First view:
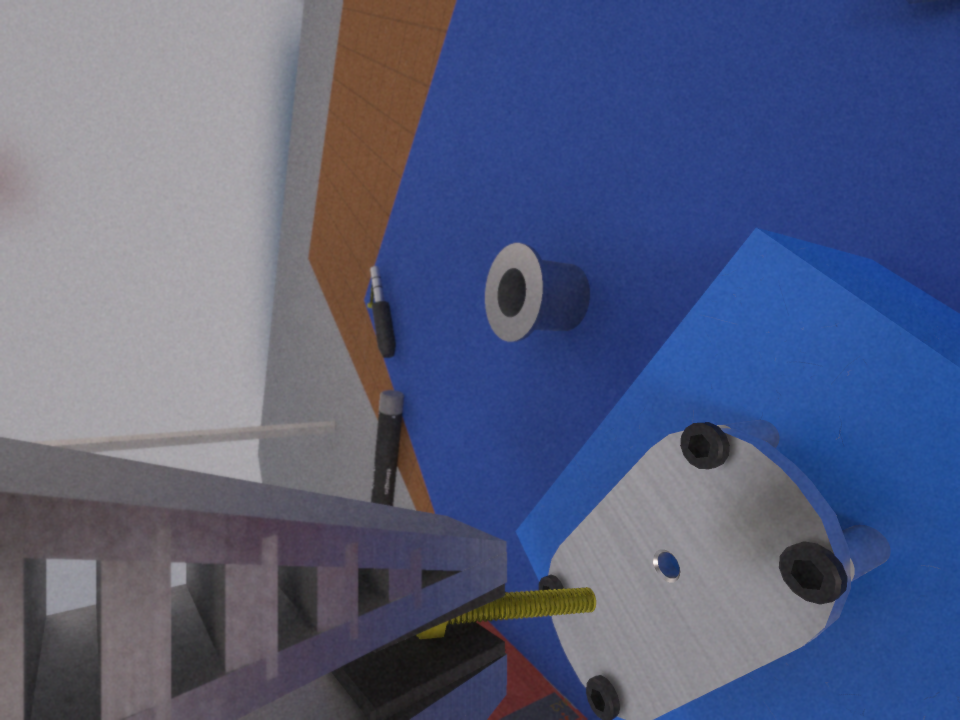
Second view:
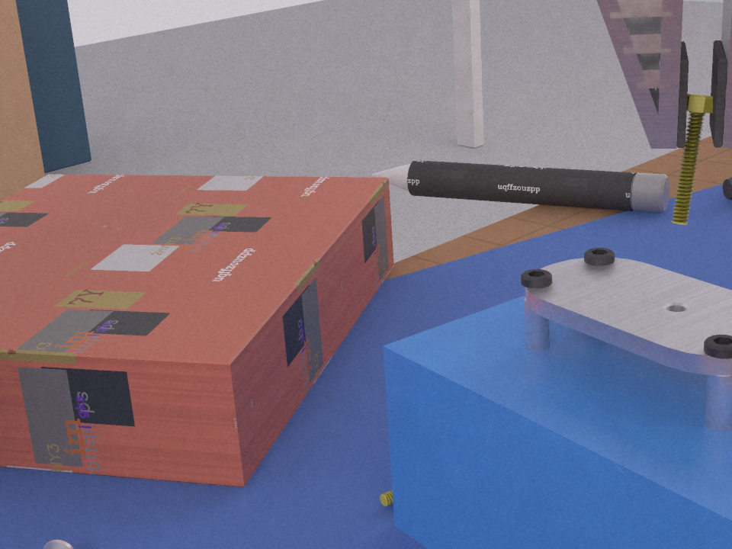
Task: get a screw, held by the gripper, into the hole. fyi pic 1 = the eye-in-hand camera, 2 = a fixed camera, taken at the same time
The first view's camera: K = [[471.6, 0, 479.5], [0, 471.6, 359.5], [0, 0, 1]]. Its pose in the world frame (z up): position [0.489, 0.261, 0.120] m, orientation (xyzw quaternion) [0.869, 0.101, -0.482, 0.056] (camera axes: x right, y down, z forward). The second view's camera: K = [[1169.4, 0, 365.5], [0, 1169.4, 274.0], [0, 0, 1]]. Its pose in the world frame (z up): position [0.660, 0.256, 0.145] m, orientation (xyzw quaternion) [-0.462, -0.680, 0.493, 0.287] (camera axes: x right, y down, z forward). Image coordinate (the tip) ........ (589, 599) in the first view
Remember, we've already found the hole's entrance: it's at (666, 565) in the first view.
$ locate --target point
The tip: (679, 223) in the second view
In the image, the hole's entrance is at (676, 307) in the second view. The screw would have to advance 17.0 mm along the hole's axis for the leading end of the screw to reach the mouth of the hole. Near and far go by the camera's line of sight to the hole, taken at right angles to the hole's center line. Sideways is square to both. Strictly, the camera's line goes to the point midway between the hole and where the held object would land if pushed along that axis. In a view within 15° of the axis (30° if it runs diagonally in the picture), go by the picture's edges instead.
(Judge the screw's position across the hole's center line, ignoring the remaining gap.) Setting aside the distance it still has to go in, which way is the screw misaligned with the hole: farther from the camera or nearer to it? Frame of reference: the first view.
Nearer

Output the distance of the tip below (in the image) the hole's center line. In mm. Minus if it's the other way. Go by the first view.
1

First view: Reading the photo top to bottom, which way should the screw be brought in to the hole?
Toward the top

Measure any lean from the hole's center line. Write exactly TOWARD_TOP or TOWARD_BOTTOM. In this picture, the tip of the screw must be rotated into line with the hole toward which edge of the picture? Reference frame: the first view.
TOWARD_TOP

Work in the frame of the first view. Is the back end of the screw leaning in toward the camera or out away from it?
away

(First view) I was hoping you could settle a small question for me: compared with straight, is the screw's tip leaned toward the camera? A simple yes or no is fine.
Yes
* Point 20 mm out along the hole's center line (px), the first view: (566, 602)
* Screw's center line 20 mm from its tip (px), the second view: (696, 113)
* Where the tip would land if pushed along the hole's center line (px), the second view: (676, 309)
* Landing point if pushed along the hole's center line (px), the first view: (673, 568)
